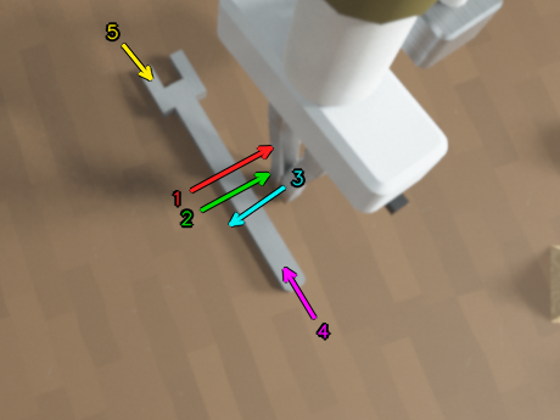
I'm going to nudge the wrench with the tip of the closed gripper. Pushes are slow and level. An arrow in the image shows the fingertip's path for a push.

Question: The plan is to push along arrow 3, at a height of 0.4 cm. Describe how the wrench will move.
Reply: It slides, and turns clockwise by about 20° (seen from above).
